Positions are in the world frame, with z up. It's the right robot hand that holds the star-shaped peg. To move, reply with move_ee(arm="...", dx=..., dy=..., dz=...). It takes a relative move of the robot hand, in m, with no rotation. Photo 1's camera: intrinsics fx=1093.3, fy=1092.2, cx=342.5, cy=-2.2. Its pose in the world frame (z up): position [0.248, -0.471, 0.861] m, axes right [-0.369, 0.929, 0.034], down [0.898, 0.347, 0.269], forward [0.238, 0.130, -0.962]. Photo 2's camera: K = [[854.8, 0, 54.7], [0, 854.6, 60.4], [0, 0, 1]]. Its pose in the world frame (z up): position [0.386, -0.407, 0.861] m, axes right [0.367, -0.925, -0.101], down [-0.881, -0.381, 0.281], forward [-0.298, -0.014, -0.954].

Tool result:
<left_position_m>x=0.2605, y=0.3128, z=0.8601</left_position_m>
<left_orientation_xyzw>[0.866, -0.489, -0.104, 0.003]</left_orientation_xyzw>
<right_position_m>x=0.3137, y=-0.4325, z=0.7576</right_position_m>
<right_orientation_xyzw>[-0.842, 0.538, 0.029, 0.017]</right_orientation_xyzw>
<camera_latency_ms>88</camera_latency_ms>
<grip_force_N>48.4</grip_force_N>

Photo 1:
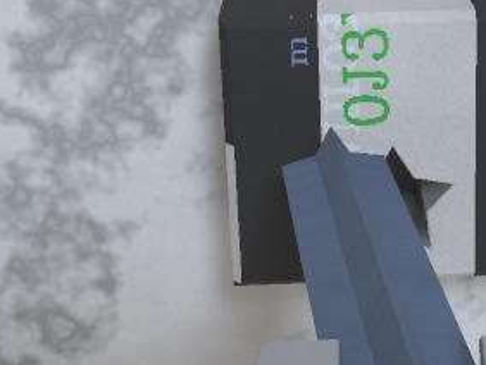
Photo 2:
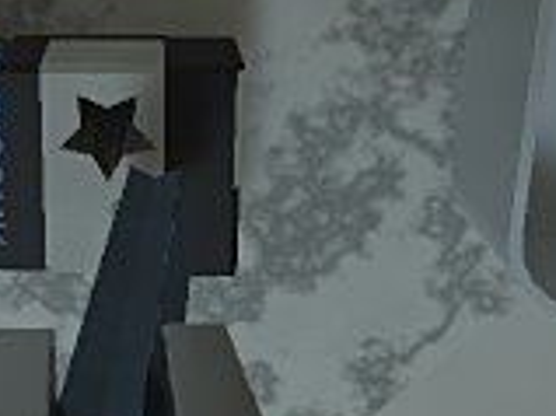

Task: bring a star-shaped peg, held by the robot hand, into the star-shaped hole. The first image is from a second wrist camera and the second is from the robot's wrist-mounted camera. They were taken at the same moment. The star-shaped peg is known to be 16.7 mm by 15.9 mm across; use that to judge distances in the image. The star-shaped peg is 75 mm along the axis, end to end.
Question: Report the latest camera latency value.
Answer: 88 ms
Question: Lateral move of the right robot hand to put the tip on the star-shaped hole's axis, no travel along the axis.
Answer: move_ee(arm="right", dx=0.0054, dy=0.0136, dz=0.0000)
